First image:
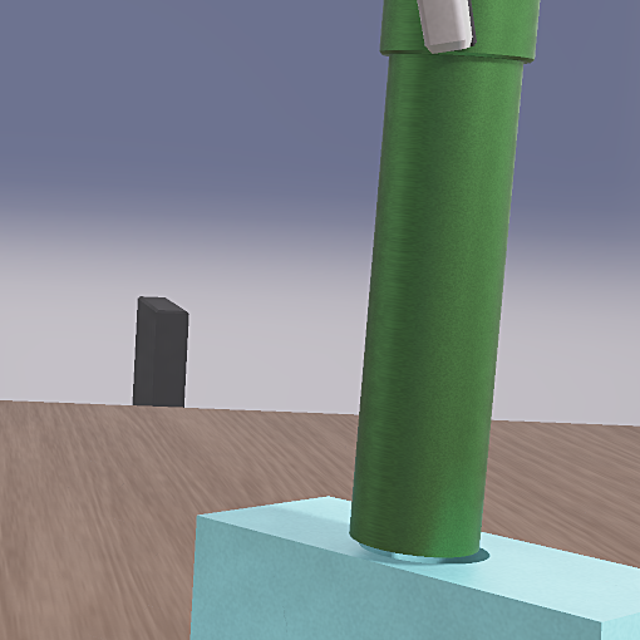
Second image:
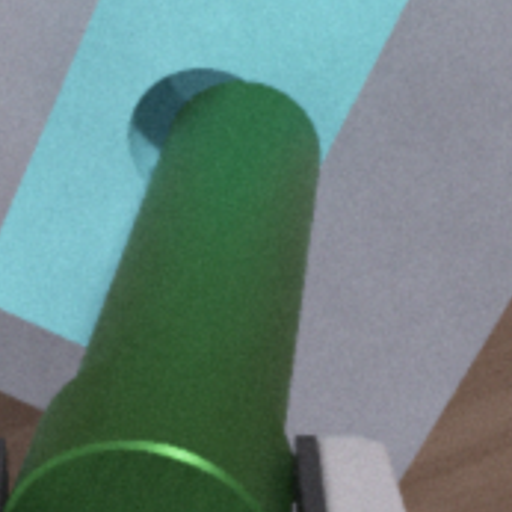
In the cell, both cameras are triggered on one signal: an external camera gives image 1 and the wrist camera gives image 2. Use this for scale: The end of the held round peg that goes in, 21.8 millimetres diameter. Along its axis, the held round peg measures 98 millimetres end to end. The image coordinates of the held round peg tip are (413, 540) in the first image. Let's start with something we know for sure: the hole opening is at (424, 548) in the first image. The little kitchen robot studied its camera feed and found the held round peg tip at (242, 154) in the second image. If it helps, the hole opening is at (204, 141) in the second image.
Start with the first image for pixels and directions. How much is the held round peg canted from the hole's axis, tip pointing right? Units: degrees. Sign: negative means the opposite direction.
-1
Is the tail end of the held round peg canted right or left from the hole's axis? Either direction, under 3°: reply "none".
none
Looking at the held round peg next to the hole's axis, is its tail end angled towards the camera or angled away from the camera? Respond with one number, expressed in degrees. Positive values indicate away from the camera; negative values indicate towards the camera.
-1
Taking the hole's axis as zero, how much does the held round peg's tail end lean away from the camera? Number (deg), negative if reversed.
-1
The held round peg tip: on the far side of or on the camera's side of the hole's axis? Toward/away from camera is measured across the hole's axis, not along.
Camera's side
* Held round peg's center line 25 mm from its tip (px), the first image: (426, 395)
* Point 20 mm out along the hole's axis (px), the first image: (431, 434)
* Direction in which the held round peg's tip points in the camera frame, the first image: [-0.06, 0.99, 0.09]
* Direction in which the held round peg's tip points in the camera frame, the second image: [0.15, -0.38, 0.91]
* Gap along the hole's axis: 2.4 mm
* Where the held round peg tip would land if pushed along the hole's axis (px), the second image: (244, 147)
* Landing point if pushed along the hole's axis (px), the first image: (412, 554)
